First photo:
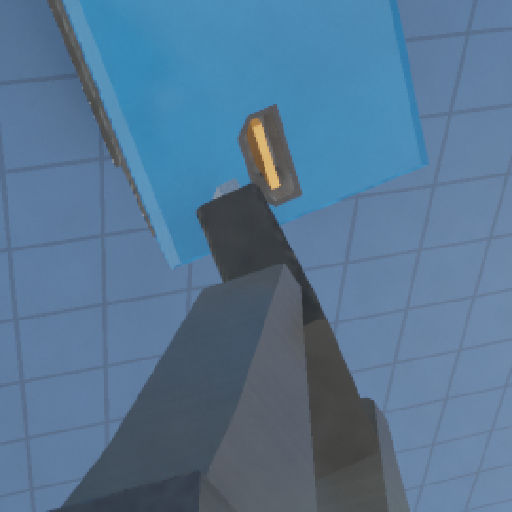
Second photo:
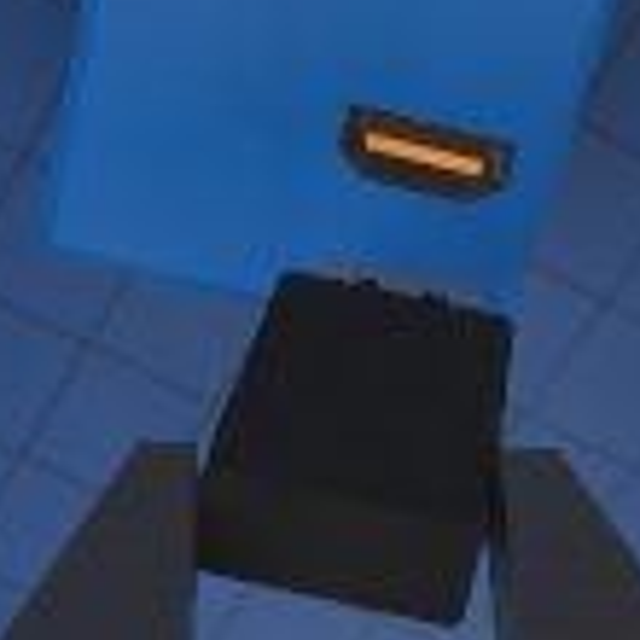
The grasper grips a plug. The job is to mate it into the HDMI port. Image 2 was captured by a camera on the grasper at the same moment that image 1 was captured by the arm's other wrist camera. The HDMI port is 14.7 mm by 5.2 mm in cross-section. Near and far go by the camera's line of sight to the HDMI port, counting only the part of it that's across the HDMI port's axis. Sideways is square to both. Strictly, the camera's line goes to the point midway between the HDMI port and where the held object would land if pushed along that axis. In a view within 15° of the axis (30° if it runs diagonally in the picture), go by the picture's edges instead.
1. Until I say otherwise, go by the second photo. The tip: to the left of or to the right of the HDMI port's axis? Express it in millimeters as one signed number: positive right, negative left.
-2.8

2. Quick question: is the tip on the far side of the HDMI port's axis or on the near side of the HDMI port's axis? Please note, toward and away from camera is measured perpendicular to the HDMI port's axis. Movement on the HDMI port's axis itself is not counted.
Far side

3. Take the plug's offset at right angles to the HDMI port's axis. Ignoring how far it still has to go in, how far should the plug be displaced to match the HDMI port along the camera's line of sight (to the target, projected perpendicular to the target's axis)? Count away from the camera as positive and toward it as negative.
-8.3 mm

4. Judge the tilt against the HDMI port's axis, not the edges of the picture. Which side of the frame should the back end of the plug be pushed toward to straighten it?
Right

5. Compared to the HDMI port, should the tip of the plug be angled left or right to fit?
Left.

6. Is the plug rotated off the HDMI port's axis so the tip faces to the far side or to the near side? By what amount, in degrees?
Near side, 1°

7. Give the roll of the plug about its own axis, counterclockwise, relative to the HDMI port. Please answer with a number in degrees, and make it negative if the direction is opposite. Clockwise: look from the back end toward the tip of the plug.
5

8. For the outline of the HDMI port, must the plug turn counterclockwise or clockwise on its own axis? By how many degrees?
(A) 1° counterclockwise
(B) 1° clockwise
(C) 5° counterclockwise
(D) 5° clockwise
D
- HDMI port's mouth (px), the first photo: (268, 159)
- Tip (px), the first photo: (239, 225)
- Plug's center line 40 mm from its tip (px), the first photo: (312, 386)
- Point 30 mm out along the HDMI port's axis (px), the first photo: (340, 266)
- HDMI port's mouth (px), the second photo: (424, 157)
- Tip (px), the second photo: (401, 292)
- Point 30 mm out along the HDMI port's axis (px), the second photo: (433, 275)
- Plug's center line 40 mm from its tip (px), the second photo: (339, 525)
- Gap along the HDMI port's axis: 13.1 mm
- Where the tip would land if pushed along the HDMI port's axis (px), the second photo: (399, 241)
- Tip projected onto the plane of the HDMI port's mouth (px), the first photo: (213, 181)

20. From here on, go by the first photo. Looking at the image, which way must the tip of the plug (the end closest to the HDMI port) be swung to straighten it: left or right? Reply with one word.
left
